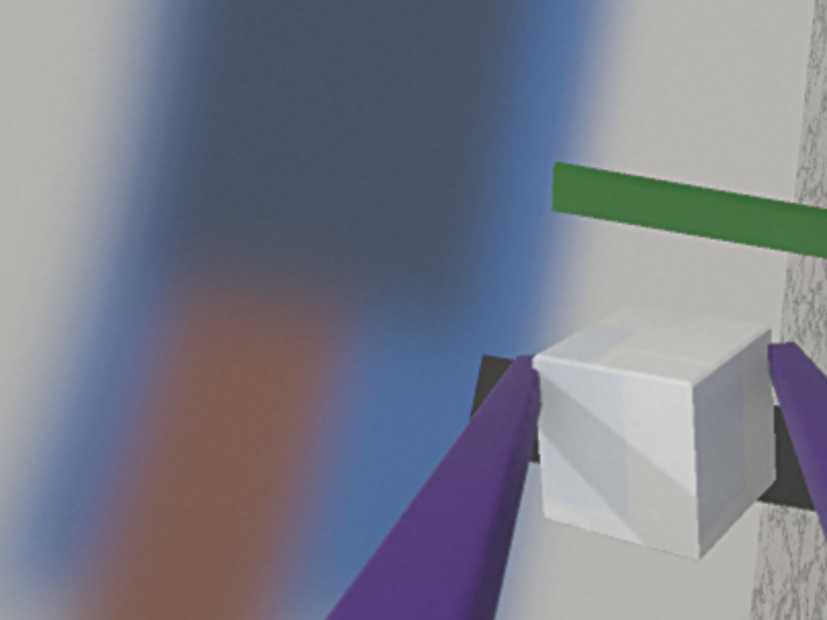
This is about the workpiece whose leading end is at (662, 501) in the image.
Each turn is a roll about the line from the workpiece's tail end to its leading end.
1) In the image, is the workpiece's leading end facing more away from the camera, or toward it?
away
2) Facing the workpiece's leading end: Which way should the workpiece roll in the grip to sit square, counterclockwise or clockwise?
clockwise
